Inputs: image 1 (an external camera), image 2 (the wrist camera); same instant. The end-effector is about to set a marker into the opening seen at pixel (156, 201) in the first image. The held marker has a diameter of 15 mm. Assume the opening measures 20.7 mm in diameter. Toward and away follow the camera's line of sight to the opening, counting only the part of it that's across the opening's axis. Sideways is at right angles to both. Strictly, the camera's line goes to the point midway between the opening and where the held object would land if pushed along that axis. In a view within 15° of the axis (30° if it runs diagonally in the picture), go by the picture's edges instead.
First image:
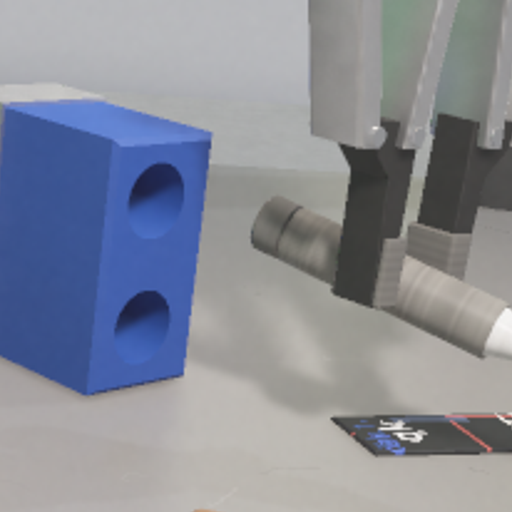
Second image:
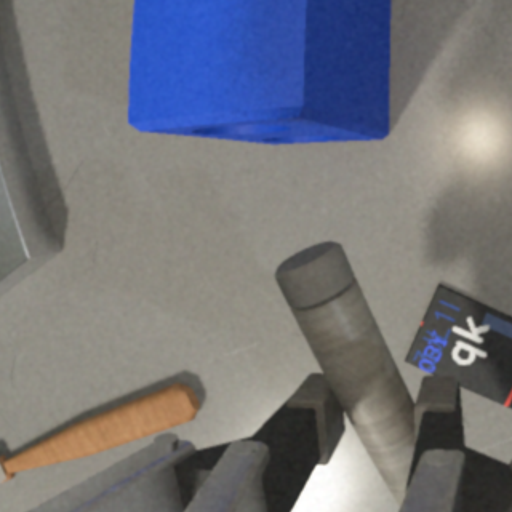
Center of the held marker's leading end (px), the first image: (263, 220)
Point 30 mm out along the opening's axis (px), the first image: (239, 228)
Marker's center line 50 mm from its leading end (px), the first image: (438, 304)
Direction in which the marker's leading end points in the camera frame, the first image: [-0.82, -0.43, 0.39]
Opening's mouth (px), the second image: (241, 130)
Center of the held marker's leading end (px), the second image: (305, 256)
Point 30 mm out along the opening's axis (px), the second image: (246, 276)
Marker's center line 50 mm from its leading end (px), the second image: (400, 446)
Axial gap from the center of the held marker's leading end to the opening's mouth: 26 mm
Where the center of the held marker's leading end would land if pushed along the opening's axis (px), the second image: (303, 126)
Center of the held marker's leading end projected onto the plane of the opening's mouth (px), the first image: (192, 197)
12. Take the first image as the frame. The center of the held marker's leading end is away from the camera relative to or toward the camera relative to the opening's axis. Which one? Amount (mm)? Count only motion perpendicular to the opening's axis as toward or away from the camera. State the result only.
Away, 13 mm
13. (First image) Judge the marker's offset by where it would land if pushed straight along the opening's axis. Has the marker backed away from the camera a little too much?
Yes
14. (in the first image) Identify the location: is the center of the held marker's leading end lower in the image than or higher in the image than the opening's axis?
Higher
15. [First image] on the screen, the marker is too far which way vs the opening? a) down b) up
b
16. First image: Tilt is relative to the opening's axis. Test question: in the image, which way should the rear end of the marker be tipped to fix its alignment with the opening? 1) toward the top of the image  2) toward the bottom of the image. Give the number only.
1
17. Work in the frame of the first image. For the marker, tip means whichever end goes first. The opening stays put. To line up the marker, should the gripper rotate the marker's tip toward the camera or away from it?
Rotate the tip 22° away from the camera.
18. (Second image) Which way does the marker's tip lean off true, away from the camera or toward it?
Toward
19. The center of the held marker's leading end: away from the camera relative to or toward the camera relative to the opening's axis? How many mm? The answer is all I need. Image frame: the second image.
Toward, 5 mm
